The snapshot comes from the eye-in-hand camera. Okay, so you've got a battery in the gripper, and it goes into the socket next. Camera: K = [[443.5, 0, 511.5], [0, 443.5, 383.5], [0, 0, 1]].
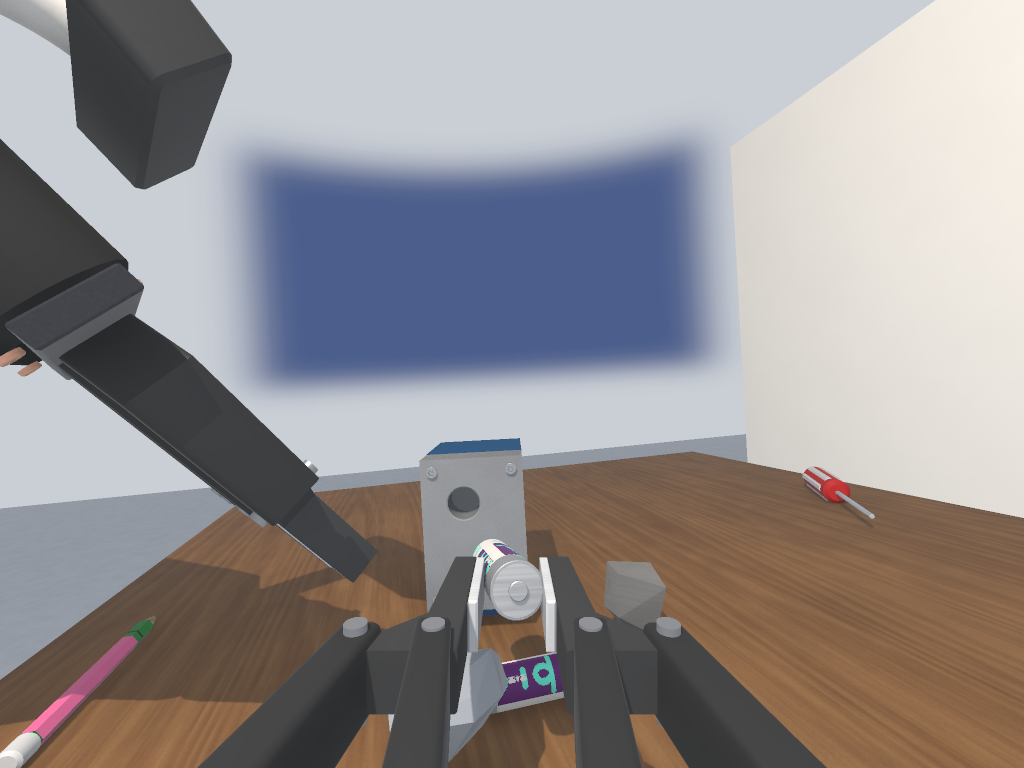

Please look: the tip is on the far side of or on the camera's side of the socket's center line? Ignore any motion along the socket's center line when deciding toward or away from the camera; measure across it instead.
far side

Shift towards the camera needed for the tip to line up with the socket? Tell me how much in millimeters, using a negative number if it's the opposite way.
4.5

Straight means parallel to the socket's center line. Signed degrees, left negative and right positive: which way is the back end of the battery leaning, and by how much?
+7°

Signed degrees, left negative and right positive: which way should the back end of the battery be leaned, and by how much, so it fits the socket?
-7°

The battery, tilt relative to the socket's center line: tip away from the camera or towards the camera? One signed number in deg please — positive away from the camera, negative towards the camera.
15

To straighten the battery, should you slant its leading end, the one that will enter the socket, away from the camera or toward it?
toward
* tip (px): (491, 559)
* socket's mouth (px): (463, 503)
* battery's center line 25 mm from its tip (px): (502, 572)
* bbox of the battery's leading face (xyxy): [472, 538, 511, 580]
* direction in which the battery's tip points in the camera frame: [-0.18, 0.22, 0.96]
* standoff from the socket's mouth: 43.9 mm
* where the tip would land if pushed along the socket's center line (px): (496, 521)
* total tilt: 16°
